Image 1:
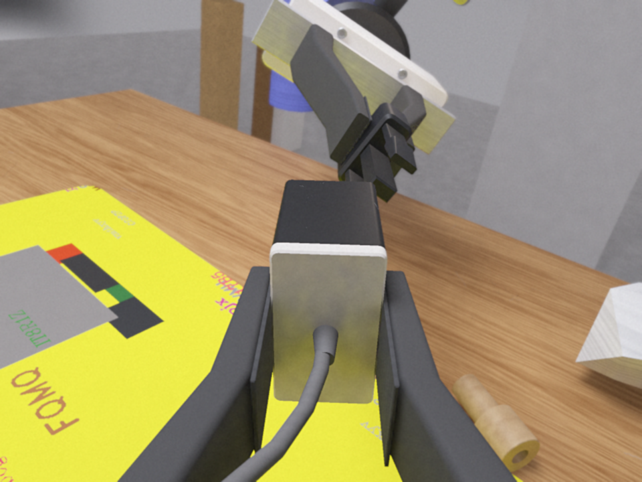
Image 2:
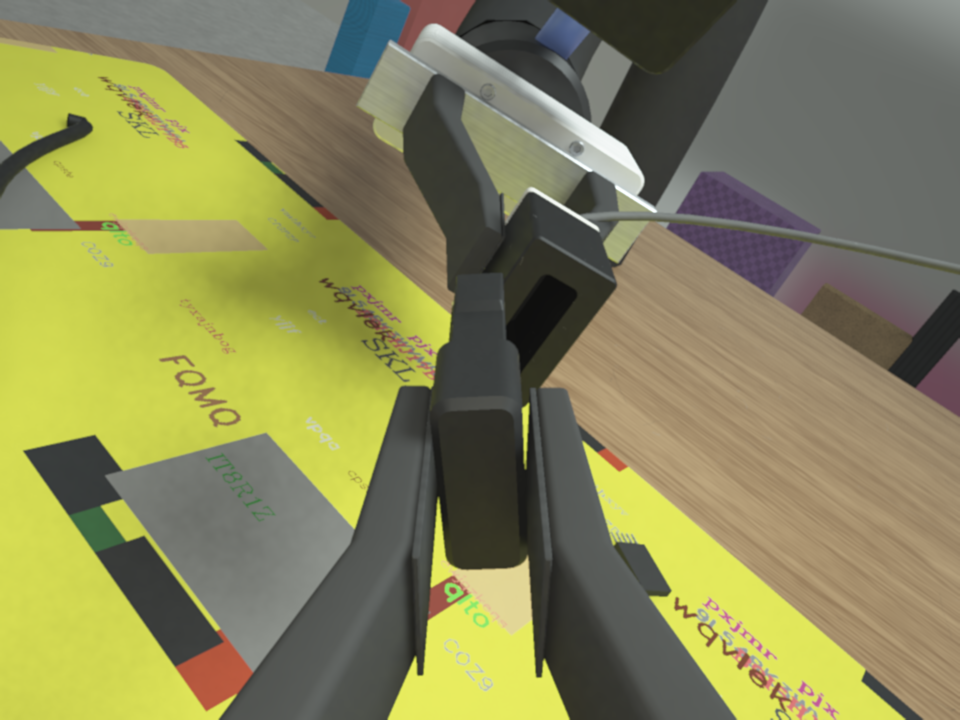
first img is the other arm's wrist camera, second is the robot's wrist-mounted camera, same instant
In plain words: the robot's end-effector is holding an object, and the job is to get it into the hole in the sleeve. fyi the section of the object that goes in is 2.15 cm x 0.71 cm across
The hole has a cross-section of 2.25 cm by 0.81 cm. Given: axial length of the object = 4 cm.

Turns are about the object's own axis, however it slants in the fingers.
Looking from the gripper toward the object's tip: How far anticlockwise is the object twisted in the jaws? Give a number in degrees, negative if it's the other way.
4
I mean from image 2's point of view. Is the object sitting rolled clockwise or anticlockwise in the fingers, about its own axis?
Anticlockwise
